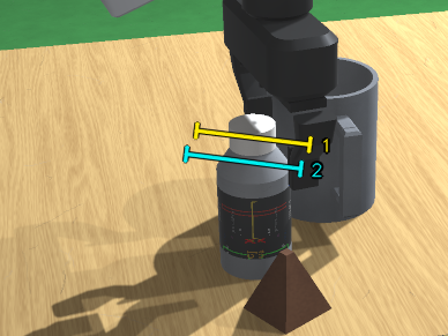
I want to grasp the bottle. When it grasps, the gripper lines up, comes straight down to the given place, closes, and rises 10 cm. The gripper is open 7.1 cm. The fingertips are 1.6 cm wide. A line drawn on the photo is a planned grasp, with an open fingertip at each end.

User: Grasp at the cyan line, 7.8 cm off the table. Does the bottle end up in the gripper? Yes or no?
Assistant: No
